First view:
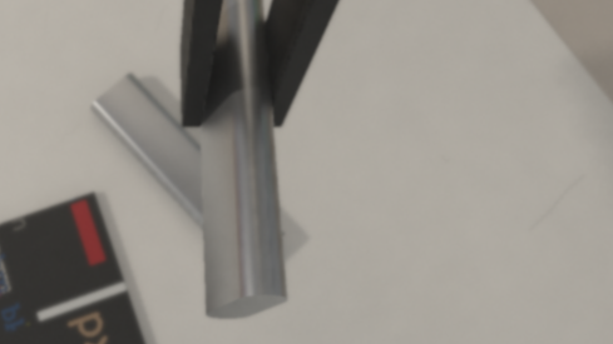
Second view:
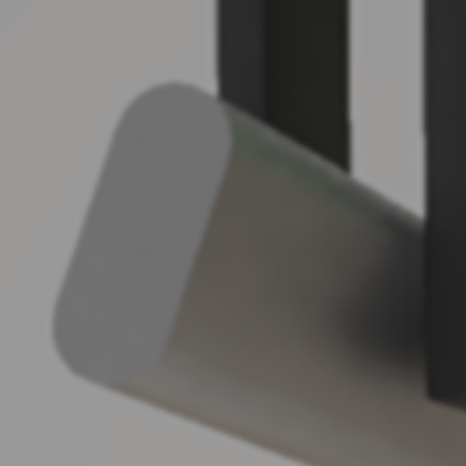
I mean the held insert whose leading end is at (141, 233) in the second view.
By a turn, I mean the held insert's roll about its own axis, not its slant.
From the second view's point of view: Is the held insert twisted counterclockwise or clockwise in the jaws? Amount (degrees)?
clockwise, 19 degrees

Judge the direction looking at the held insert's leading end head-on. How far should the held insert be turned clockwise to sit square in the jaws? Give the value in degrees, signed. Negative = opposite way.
-19

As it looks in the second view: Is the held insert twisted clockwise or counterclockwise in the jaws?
clockwise
